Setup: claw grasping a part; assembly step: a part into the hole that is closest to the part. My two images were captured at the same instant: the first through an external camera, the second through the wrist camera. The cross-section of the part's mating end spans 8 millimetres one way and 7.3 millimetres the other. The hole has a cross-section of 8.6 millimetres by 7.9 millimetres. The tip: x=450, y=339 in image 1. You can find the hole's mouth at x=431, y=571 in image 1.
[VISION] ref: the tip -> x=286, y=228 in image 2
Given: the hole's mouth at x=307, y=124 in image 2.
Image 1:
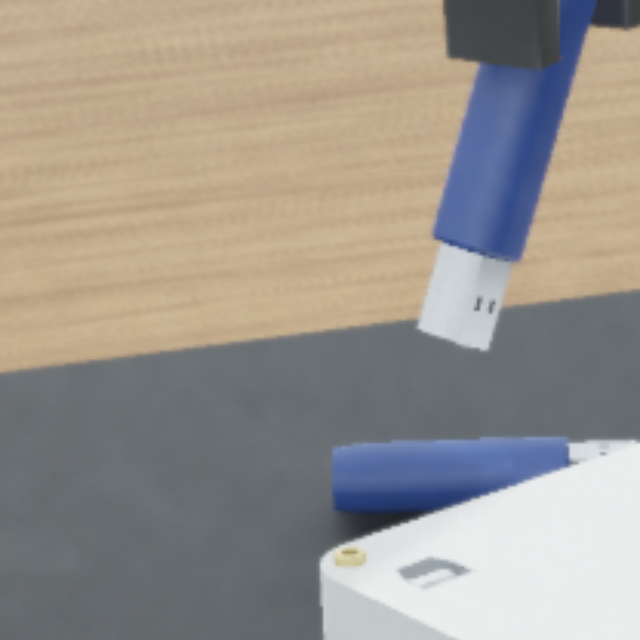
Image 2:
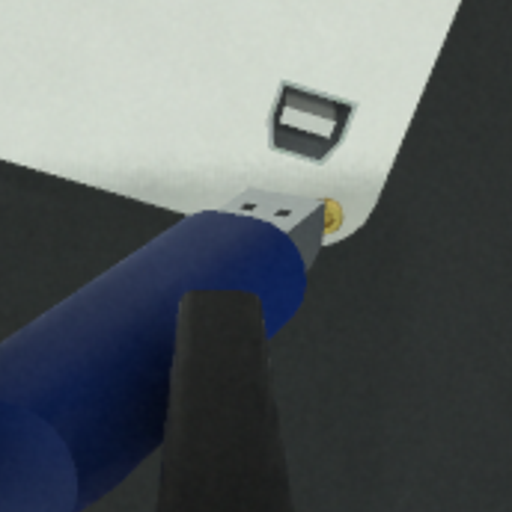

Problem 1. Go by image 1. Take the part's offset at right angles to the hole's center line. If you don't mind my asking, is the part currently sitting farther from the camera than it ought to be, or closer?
farther

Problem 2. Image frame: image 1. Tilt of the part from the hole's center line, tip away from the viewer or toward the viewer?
Toward

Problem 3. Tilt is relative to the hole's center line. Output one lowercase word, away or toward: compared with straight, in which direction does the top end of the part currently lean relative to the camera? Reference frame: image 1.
away

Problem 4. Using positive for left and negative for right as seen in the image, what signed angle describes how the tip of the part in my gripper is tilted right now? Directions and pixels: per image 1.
18°

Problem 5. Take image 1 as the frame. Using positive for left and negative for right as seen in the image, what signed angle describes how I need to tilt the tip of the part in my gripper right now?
-18°

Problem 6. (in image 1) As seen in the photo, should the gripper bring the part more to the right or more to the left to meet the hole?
It should bring it more to the left.

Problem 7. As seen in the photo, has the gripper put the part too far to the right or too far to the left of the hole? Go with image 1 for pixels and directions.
It has put it too far to the right.

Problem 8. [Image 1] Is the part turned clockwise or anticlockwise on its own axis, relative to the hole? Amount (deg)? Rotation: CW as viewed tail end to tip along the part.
Anticlockwise, 17°

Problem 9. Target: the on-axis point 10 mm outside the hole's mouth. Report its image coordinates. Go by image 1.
x=428, y=504

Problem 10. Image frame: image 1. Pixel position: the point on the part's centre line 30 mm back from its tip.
x=514, y=113

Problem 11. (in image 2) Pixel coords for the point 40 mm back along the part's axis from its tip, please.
x=85, y=391

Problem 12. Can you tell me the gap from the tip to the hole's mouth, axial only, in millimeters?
33 mm

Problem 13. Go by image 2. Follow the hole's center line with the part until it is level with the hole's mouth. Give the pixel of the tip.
x=284, y=104

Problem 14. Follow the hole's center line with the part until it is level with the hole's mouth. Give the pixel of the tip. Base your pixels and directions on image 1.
x=457, y=568
